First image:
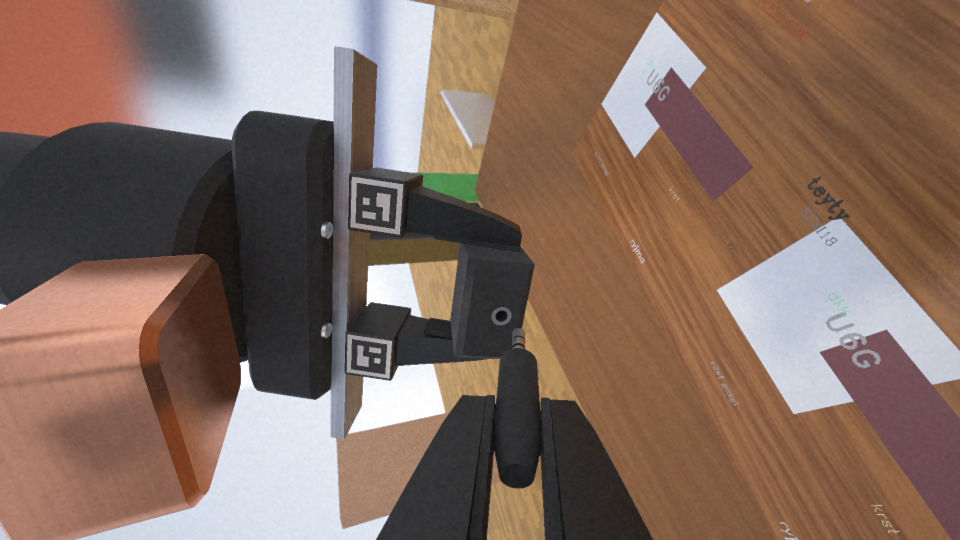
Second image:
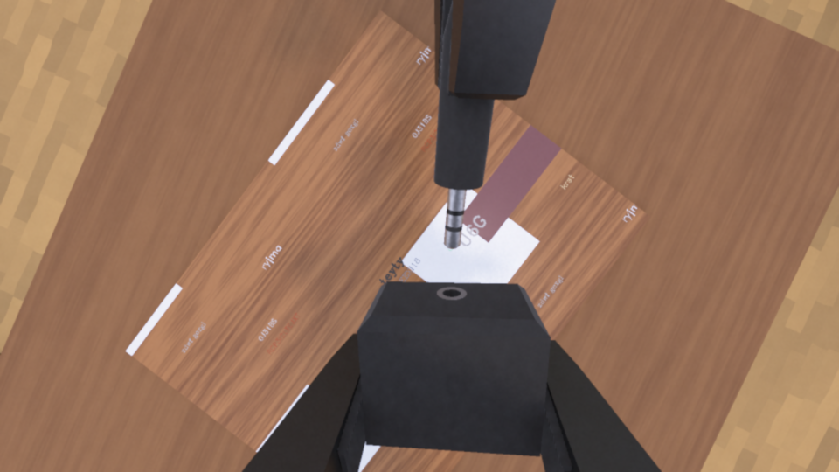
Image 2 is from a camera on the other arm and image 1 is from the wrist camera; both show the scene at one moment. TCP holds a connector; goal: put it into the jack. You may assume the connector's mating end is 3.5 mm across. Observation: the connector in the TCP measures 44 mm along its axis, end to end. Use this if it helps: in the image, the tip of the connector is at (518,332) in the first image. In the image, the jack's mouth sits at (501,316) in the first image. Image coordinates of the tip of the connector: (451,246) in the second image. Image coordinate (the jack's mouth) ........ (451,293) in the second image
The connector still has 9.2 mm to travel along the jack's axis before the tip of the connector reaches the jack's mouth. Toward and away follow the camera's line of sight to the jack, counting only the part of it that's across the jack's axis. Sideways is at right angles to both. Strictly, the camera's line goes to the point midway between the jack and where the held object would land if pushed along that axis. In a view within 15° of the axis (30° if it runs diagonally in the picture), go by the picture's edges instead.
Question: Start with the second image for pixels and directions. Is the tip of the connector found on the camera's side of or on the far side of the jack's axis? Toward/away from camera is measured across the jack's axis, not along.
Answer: Far side
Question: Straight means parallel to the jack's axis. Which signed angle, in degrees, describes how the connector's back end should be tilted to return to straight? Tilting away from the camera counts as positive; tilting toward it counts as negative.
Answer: +12.9°
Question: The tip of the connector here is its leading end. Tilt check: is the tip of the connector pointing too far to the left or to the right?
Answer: left
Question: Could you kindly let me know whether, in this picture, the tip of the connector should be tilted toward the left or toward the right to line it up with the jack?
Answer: The tip should be tilted toward the right.
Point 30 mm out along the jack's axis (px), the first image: (526,378)
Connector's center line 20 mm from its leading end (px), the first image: (518,380)
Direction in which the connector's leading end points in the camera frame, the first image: [0.10, -0.39, 0.91]
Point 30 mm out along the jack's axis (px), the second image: (452,142)
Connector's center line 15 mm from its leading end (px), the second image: (458,176)
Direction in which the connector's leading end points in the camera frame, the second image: [-0.04, 0.89, 0.46]
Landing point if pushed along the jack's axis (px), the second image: (451,286)
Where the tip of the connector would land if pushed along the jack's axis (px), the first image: (511,316)
